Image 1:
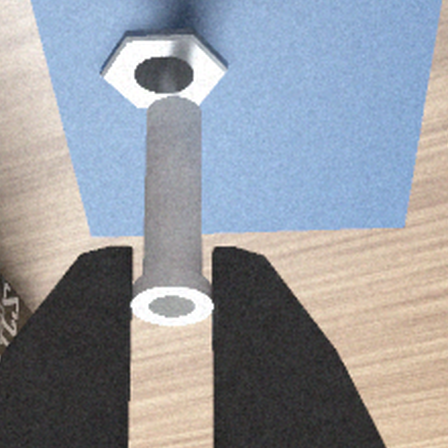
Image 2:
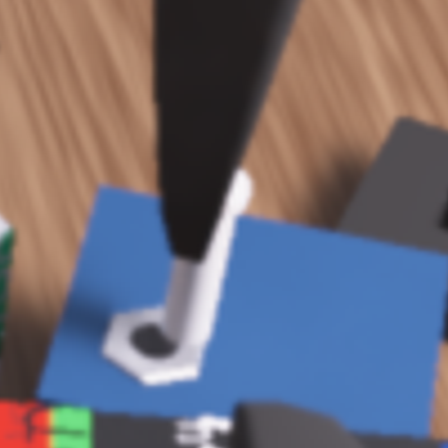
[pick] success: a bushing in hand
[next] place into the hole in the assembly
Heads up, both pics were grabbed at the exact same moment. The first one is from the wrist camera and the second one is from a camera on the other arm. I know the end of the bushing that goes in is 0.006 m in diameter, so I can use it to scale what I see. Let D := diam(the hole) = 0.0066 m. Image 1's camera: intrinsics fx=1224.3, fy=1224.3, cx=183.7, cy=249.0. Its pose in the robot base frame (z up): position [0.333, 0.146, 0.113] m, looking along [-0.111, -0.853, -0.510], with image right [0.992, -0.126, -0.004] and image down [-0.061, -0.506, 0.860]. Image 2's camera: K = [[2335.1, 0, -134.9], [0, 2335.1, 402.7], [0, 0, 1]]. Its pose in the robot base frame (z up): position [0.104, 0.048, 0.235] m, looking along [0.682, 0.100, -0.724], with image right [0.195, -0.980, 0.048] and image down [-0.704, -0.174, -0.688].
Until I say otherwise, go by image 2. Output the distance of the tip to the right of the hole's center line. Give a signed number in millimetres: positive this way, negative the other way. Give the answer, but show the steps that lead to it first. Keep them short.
Tip at (185, 328), hole at (154, 341)
Gap along the axis ≈ 2.5 mm
Pushed straight in, it lands at (182, 342)
Its miss has a component of 27.3 px to the right
Scale that way ≈ 7.99 px/mm
Offset = 27.3 / 7.99 = 3.4 mm
=> 3.4
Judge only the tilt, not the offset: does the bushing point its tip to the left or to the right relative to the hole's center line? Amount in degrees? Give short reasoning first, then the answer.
Tip at (185, 328)
10 mm back along its center line: (197, 270)
If it were straight, that would be at (197, 270)
The difference has a component of 0.2 px to the left
At about 8.25 px/mm, that's 0.2 / 8.25 = 0.0 mm
Its back end leans asin(0.0 / 10) = 0° that way
=> 0°
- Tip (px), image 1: (174, 112)
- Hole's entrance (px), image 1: (164, 75)
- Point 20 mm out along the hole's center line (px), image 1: (161, 232)
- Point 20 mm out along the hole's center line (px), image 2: (177, 223)
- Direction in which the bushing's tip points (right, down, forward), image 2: [-0.05, 0.69, 0.72]
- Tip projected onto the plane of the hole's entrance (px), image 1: (174, 94)
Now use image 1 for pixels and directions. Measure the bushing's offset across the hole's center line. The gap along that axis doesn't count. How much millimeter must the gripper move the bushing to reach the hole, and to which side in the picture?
1.2 mm to the left
